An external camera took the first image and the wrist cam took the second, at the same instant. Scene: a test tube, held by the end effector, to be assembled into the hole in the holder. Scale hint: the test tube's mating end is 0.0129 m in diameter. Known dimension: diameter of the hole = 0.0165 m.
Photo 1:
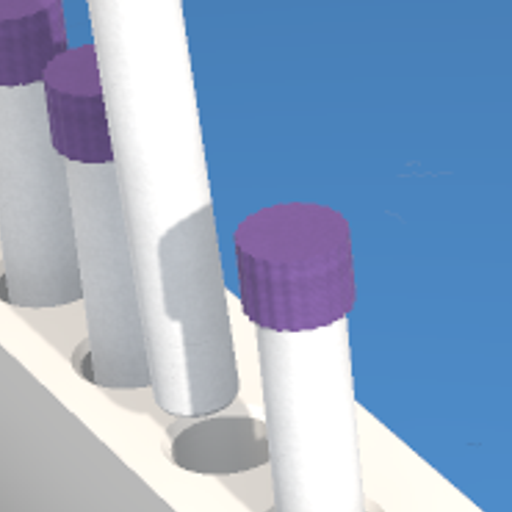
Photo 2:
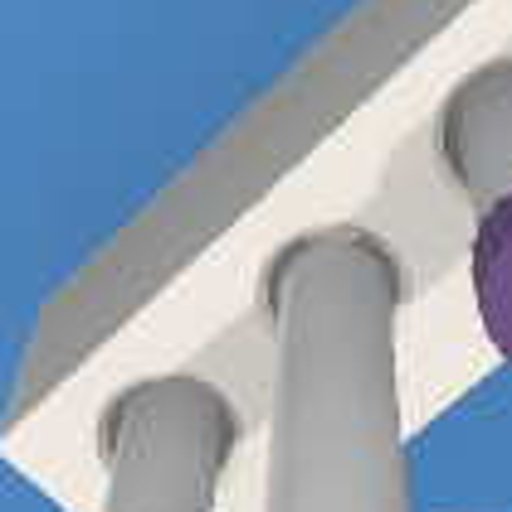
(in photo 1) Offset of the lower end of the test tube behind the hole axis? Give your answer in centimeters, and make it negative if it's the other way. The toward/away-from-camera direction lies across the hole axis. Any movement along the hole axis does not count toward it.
0.12
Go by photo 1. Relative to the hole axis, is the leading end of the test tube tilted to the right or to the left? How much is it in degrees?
Right, 2.0 degrees
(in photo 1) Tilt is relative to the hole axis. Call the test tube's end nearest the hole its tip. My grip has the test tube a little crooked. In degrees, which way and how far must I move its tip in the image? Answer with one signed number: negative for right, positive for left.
2.0°
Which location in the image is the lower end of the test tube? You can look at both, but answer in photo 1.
(197, 396)
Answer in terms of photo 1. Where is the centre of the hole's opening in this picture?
(224, 438)
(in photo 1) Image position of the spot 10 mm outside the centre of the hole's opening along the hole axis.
(218, 382)
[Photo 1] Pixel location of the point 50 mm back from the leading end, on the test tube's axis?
(150, 101)
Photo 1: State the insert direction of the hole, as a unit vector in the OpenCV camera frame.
[0.06, 0.79, 0.60]
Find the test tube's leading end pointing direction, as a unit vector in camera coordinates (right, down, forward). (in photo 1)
[0.09, 0.79, 0.60]
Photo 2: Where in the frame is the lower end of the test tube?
(334, 292)
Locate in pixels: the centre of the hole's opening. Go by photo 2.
(333, 296)
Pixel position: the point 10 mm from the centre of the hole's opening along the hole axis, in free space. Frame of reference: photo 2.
(334, 328)
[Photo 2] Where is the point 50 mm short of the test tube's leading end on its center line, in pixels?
(335, 476)
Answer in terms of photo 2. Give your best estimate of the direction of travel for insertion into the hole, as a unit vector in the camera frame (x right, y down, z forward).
[-0.02, -0.55, 0.84]
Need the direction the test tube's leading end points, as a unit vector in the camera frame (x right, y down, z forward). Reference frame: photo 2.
[-0.01, -0.52, 0.85]
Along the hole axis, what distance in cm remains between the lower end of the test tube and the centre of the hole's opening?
0.72 cm
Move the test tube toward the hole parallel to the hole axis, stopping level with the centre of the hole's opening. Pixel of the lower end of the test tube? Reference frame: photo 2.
(334, 269)
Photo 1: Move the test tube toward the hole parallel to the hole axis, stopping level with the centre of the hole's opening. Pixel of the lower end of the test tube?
(202, 436)
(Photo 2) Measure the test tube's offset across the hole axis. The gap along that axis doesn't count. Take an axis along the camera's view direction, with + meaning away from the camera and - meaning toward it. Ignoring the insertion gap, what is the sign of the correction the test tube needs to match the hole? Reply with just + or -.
+
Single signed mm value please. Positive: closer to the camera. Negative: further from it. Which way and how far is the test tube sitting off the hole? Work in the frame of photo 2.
3.5
